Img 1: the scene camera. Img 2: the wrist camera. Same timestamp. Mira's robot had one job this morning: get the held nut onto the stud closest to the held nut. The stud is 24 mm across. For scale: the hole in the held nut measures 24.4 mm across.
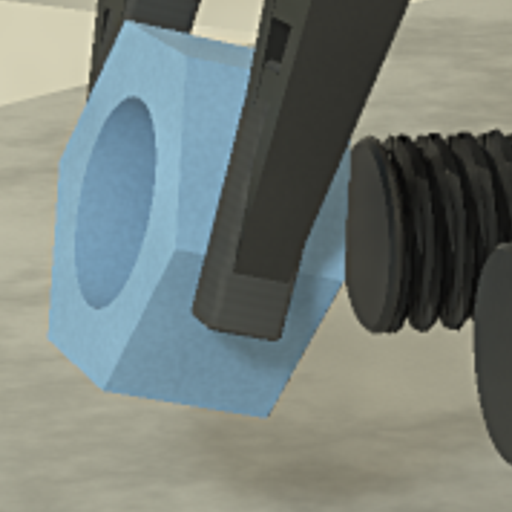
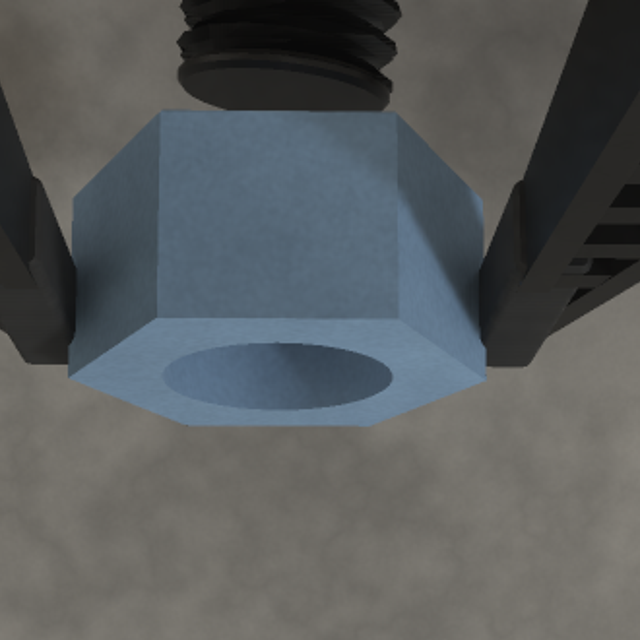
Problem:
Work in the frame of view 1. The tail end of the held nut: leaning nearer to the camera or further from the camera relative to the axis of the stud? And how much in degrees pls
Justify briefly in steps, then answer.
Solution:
If it were straight, the held nut would be seen about 76° from end-on
It's seen about 67° from end-on
Its tail end leans 76 - 67 = 9° nearer to the camera, so its leading end points further from the camera
Final answer: Nearer, 9 deg
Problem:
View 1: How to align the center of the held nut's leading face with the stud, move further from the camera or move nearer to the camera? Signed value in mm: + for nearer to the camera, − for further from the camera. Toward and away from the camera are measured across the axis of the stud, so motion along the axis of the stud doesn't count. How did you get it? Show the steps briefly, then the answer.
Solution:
View 1: leading end at (277, 234), stud at (363, 235)
View 2: leading end at (278, 196), stud at (282, 97)
Let g be the gap along the axis, d the offset away from view 1's camera, and s the offset downward in view 1
s ≈ -0.7 mm
In view 1 it looks 10.0 mm out along the axis: 0.96 g + 0.27 d = 10.0
In view 2 it looks 0.6 mm across the axis (right is positive): -0.96 d + 0.27 s = 0.6
Solving: g = 10.6 mm, d = -0.8 mm
Final answer: -0.8
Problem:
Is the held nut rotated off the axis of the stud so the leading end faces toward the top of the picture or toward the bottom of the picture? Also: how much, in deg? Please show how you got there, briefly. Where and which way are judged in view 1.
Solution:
Leading end at (277, 234)
20 mm back along its center line: (117, 203)
If it were straight, that would be at (108, 242)
The difference has a component of 38.8 px toward the top of the picture
At about 8.82 px/mm, that's 38.8 / 8.82 = 4.4 mm
Its tail end leans asin(4.4 / 20) = 13° that way, so its leading end points toward the bottom of the picture
Final answer: Down, 13 deg
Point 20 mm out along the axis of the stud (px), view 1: (197, 244)
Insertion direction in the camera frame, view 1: [0.96, -0.06, 0.26]
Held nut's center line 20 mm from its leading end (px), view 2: (277, 375)
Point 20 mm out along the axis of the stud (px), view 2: (263, 285)
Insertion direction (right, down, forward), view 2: [0.10, -0.99, -0.11]
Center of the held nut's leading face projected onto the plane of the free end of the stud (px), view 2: (288, 95)
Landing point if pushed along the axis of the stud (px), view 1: (365, 229)
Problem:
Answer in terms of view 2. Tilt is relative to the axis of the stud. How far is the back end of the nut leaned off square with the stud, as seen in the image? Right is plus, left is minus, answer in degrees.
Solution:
5°
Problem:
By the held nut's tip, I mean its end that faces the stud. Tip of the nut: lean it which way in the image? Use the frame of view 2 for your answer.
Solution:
Right
